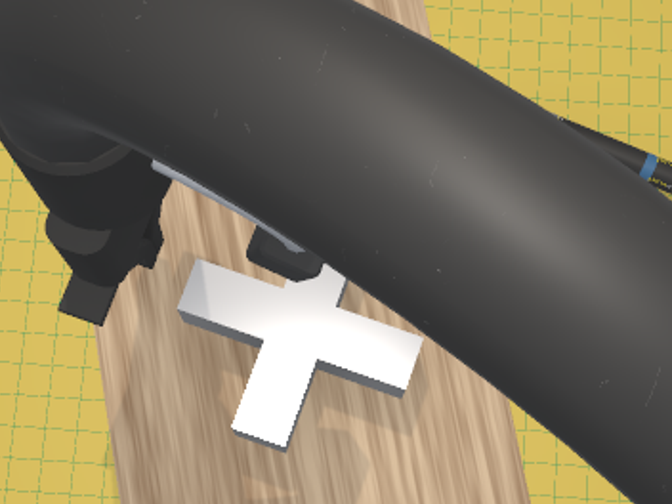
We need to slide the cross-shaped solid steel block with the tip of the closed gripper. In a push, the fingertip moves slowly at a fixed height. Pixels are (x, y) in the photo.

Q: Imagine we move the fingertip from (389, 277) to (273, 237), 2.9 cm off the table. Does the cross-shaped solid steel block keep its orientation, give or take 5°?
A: No.
